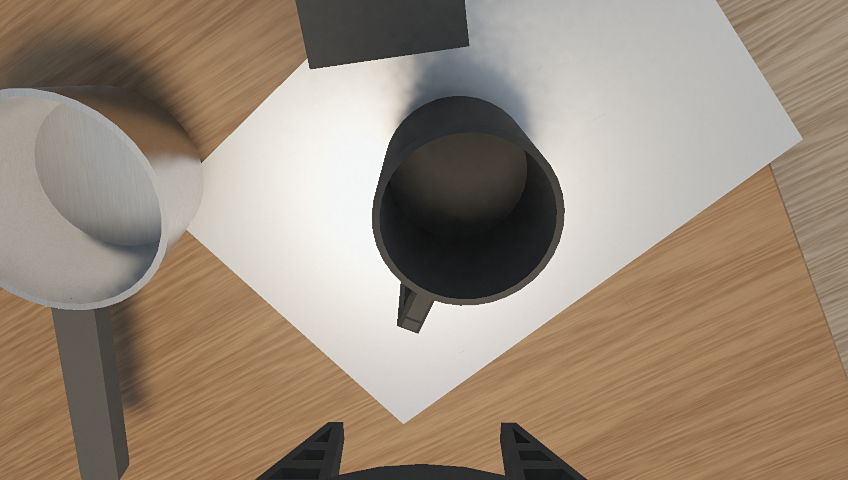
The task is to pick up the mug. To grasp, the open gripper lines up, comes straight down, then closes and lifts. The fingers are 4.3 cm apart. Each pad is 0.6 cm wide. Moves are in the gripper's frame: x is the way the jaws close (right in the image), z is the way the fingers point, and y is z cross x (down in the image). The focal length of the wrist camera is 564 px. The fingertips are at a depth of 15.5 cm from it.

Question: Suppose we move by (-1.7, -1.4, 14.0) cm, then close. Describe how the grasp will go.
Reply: It's held firmly, and lifts cleanly.
